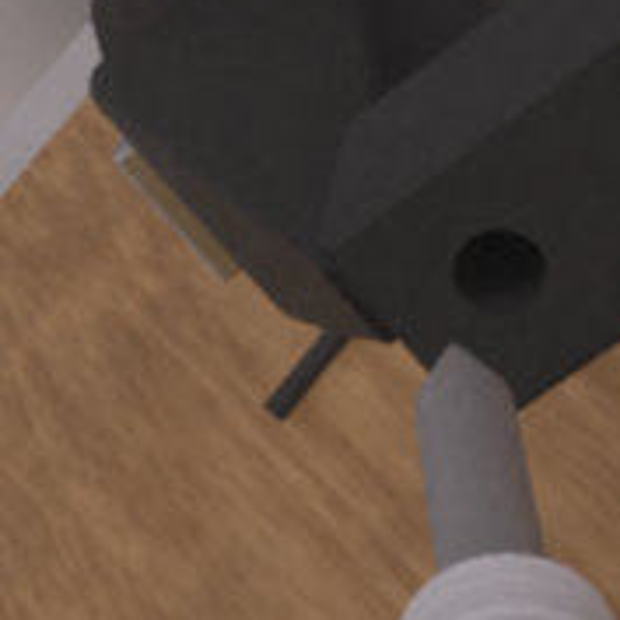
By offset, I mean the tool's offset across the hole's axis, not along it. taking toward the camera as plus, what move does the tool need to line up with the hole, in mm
-4.9 mm
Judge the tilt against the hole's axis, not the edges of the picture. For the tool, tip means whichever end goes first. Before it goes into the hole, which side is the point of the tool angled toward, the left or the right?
It's angled toward the left.
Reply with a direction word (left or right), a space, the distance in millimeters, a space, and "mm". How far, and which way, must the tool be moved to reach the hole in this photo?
right 1.8 mm
